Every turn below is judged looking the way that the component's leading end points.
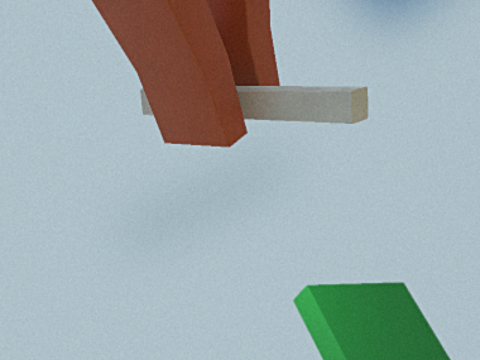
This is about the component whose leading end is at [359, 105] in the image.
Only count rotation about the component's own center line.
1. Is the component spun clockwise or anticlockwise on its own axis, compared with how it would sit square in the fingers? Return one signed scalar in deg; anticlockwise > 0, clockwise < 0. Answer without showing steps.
16
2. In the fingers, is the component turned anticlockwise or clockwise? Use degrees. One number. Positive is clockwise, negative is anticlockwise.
-16
